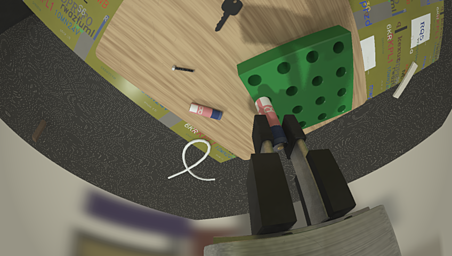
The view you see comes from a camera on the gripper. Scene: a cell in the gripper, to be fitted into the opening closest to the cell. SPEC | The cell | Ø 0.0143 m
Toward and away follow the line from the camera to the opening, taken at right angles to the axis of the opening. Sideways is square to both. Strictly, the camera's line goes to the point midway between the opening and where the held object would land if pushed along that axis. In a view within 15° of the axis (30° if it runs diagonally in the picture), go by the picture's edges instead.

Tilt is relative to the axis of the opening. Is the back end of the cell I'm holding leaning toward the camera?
No.
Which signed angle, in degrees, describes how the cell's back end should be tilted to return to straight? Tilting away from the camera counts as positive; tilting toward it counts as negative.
-6°
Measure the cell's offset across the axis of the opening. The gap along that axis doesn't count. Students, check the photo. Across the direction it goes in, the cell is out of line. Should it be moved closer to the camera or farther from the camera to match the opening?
Farther
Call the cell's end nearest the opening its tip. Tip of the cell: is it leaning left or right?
Left.
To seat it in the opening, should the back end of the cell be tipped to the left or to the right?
left
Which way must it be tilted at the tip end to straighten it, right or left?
right
